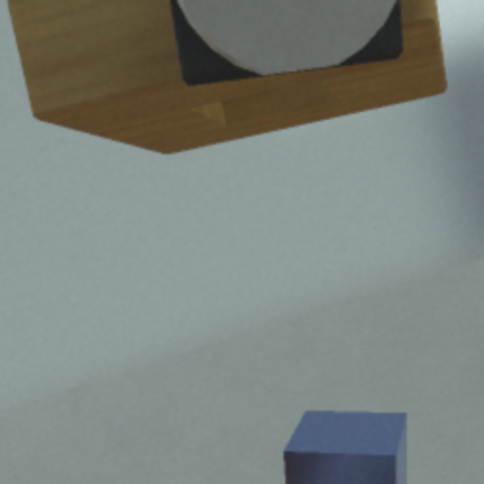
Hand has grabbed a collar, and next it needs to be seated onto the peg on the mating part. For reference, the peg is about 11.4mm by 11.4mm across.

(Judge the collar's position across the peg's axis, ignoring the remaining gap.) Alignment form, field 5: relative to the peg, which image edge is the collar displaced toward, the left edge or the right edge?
Left edge
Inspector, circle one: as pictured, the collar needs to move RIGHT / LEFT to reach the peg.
Right
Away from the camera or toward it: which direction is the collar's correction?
Toward the camera.
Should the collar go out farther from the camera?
No
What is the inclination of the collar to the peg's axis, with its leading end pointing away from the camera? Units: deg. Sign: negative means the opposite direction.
-12
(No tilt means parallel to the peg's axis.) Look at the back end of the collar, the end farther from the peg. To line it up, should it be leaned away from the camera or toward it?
Toward it
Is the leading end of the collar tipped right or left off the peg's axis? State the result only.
Right
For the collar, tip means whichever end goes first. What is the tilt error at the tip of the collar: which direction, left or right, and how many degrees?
Right, 7°
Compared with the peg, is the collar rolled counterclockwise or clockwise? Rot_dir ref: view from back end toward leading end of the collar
Counterclockwise
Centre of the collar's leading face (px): (267, 104)
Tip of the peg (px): (347, 431)
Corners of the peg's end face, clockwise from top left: (305, 410), (407, 413), (396, 455), (283, 451)
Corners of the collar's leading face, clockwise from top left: (26, 118), (434, 19), (448, 93), (165, 155)
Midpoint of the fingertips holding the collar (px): (257, 82)
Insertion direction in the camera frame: [0.05, 0.91, 0.41]
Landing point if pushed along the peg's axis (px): (287, 420)
